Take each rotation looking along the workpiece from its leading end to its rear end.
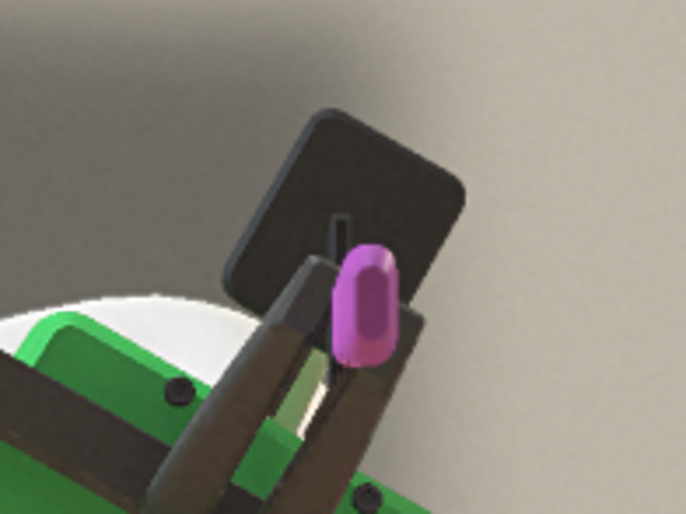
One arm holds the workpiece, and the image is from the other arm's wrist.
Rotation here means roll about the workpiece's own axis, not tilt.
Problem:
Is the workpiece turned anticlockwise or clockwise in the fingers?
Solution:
anticlockwise
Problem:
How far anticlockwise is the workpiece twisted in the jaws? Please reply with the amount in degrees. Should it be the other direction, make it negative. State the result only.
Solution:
29.6
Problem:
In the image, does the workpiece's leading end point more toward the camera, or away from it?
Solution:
toward
